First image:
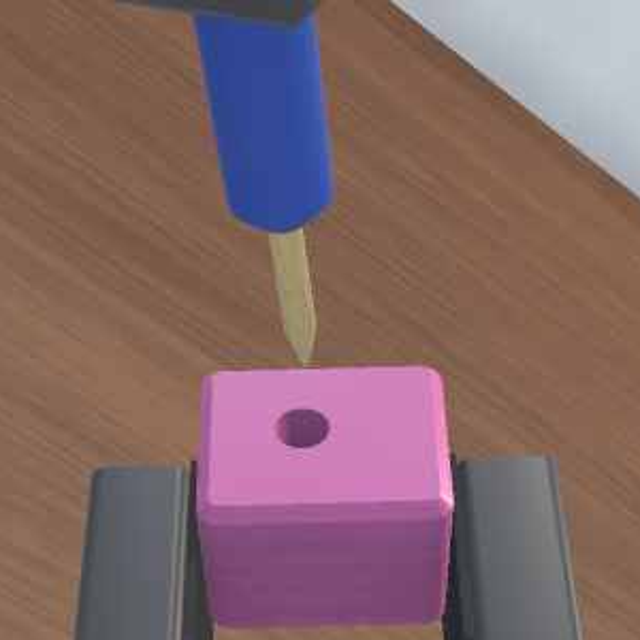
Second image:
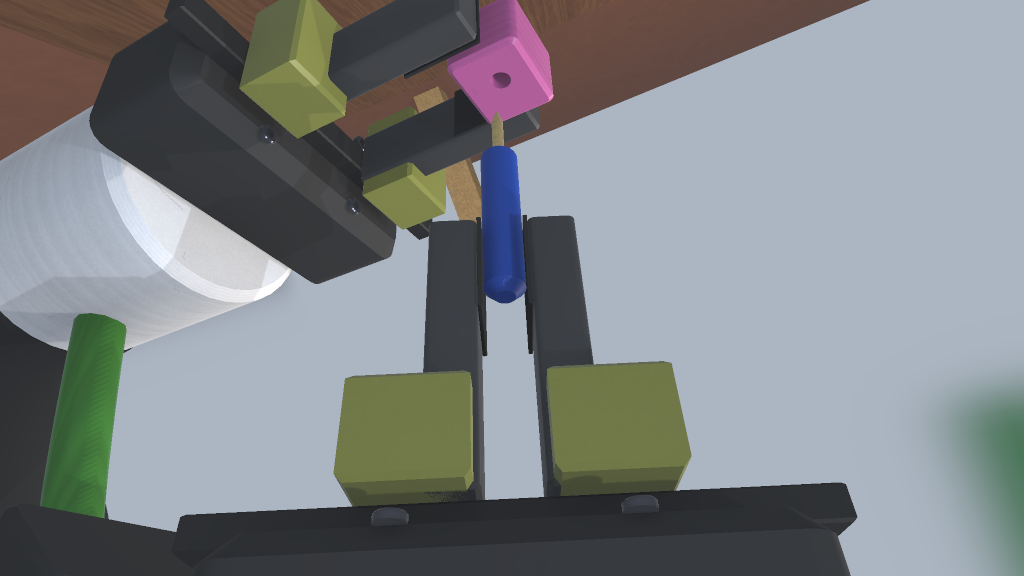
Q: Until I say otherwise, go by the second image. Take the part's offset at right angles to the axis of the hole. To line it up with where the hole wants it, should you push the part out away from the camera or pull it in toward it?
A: Pull in
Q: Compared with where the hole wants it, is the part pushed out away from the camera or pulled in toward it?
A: Pushed out
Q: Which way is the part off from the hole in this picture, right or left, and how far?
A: Left, 1 mm
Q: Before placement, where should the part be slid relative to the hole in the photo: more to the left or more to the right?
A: It should be slid more to the right.
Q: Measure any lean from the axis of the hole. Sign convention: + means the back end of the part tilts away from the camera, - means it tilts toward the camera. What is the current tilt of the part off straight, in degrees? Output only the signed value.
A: -6
